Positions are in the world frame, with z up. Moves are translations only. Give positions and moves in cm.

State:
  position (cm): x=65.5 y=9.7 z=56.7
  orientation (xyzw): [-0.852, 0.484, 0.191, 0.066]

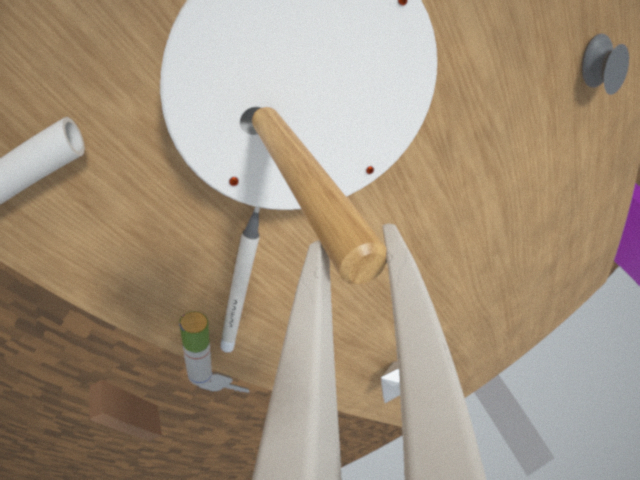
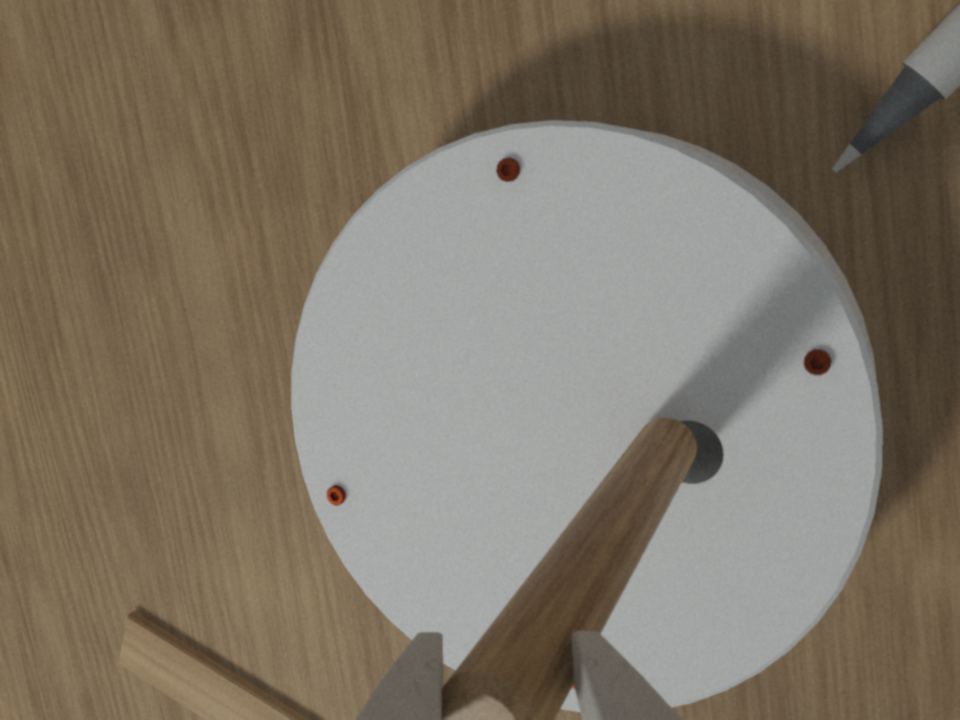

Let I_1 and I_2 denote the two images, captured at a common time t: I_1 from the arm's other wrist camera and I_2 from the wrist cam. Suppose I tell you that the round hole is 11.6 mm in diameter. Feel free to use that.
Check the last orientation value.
[-0.852, 0.484, 0.191, 0.066]
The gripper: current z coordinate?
56.7
